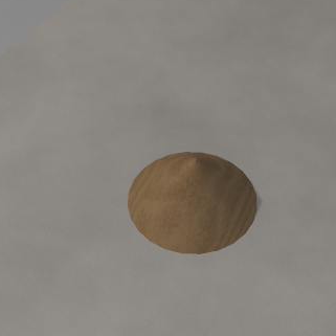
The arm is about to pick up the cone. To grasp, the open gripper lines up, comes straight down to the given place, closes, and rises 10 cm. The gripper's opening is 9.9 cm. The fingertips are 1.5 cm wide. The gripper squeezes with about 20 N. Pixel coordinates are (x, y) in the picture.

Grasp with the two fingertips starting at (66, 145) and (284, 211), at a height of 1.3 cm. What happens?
It slips out of the fingers as they lift.
